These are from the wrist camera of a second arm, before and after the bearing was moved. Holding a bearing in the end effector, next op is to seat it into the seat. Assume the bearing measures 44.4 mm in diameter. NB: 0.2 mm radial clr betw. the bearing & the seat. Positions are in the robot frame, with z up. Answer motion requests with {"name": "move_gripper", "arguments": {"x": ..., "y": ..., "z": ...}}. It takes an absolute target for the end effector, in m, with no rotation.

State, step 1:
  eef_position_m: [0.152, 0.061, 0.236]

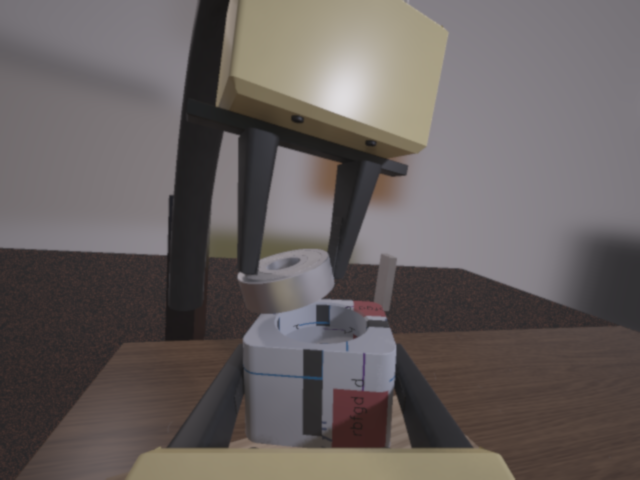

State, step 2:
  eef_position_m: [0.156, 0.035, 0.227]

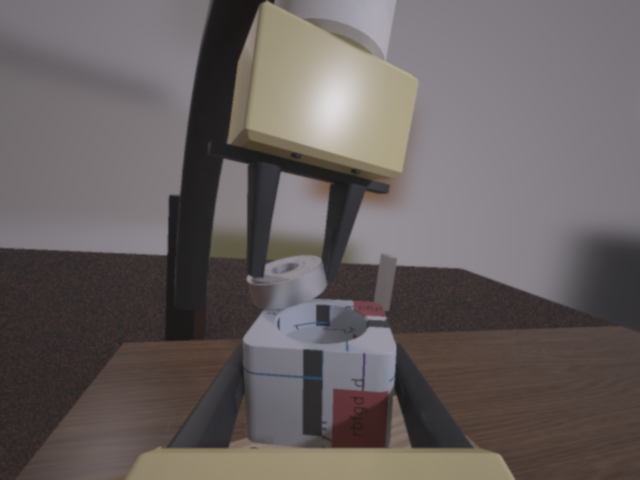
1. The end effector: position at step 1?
[0.152, 0.061, 0.236]
